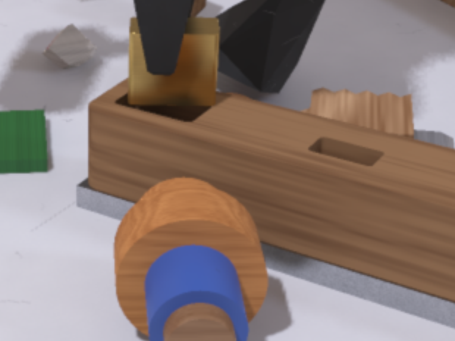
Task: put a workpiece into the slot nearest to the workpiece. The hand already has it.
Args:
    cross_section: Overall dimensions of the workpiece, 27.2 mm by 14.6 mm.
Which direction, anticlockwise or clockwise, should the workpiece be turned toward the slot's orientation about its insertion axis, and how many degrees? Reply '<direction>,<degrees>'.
clockwise,30
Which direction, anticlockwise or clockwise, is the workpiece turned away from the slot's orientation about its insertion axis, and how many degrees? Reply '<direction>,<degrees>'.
anticlockwise,30
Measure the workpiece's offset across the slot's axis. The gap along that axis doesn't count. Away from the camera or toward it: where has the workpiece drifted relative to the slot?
Away from it
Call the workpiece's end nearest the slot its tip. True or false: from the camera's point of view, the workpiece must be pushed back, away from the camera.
False
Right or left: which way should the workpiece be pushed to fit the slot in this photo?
It should be pushed to the left.
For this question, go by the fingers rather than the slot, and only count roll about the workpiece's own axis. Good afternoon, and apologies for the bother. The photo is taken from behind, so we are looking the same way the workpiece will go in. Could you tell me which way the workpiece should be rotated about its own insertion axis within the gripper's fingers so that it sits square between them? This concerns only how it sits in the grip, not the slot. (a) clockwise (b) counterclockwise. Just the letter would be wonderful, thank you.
a
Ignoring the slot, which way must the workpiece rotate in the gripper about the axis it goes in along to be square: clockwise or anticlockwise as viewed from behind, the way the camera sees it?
clockwise
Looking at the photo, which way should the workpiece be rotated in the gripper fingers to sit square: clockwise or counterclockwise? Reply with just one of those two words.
clockwise
